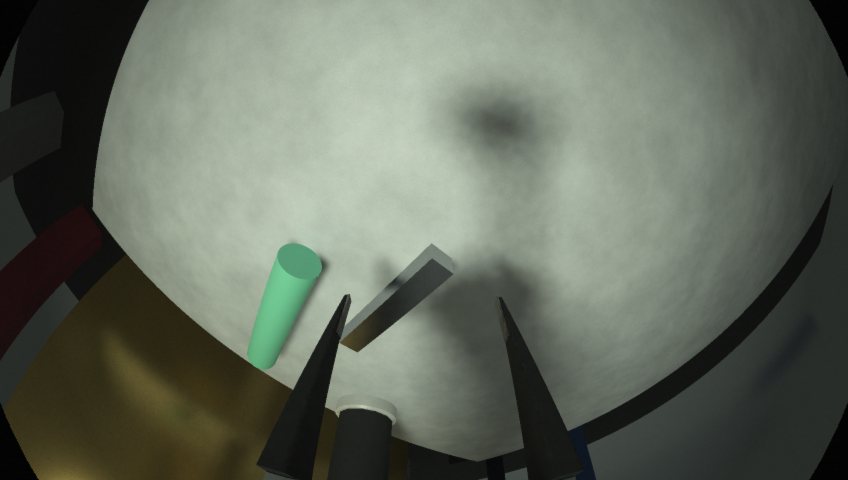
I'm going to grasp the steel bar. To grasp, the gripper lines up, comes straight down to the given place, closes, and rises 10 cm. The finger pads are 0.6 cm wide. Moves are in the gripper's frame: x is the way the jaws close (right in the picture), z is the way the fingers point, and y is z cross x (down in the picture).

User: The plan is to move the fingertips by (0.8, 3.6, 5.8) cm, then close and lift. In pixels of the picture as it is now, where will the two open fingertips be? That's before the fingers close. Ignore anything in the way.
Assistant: (382, 282) and (484, 283)

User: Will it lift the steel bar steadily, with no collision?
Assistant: No
